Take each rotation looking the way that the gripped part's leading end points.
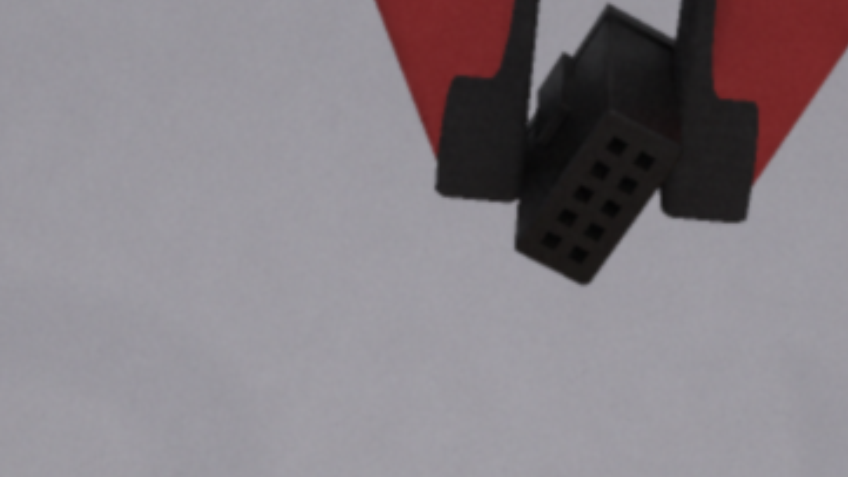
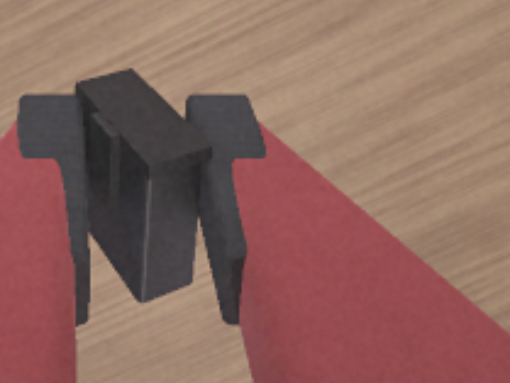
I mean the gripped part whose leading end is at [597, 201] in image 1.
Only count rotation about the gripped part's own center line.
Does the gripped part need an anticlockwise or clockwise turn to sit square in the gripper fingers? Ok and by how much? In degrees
25° clockwise
